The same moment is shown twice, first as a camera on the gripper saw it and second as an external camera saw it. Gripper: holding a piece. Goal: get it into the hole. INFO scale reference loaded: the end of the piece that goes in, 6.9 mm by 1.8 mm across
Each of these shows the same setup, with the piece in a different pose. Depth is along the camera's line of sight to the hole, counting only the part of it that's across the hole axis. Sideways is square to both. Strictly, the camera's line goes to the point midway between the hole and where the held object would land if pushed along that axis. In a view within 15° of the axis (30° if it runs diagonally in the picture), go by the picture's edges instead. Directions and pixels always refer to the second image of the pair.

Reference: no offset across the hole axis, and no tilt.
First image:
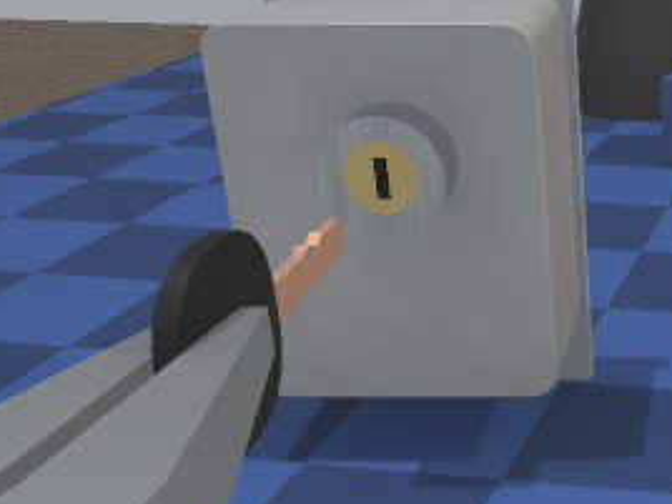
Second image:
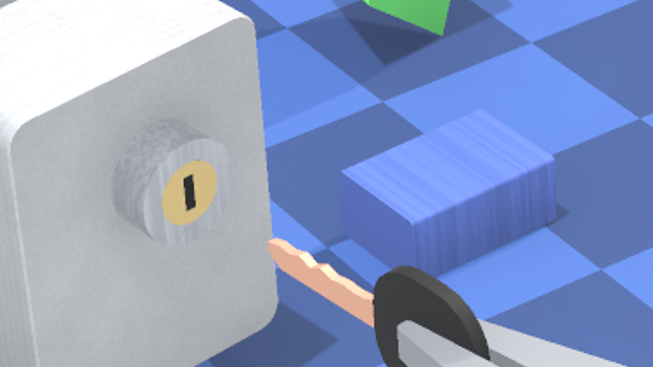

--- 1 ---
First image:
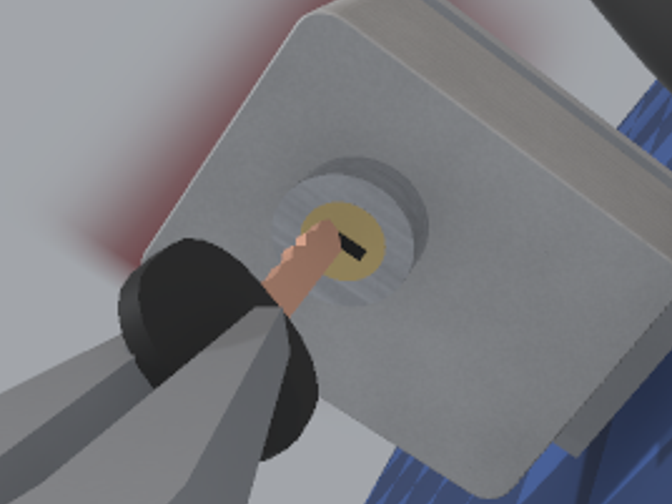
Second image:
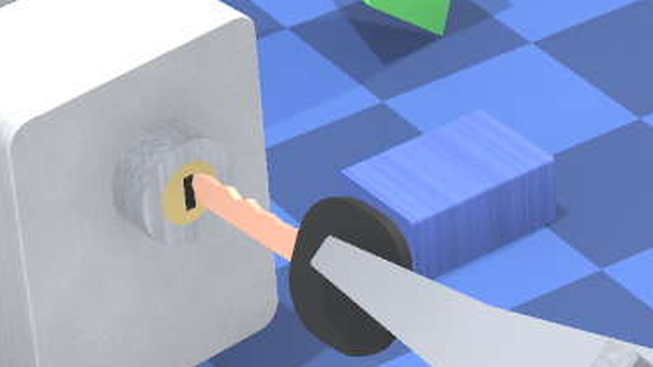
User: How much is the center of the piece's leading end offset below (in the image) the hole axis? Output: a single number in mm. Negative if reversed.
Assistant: -2.8
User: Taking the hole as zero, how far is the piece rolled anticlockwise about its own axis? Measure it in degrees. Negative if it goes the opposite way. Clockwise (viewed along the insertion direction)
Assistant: -21
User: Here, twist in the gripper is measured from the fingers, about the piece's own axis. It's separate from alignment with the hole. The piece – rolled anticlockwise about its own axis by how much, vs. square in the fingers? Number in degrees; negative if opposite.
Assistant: 30
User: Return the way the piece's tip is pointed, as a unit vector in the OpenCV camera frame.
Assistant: [-0.61, -0.41, 0.67]
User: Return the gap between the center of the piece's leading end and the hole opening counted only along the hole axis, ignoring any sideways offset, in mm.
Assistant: 1.0 mm

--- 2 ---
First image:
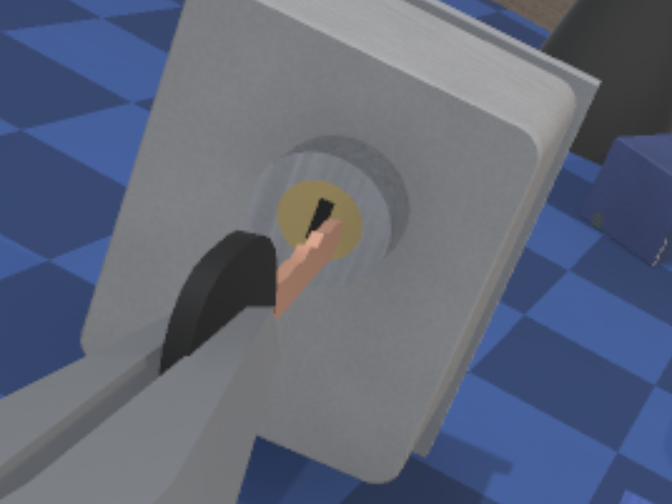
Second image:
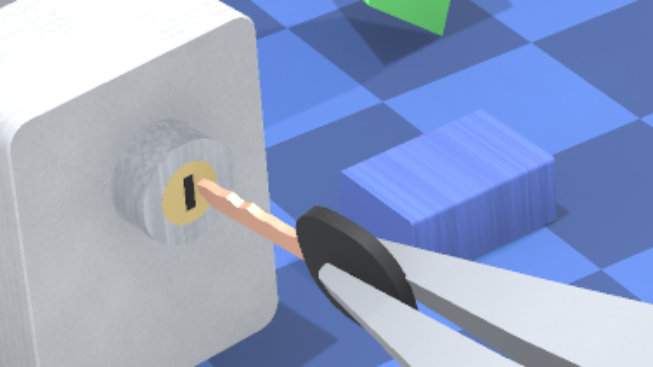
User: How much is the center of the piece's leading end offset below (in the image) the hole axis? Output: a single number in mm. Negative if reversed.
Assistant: -2.3
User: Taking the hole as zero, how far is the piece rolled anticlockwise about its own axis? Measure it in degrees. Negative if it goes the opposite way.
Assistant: 13
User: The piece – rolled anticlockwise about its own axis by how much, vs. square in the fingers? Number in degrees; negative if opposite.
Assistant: -13
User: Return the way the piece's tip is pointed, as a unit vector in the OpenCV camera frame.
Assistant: [-0.63, -0.38, 0.68]
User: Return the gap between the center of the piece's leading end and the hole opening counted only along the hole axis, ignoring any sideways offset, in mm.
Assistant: 0.4 mm
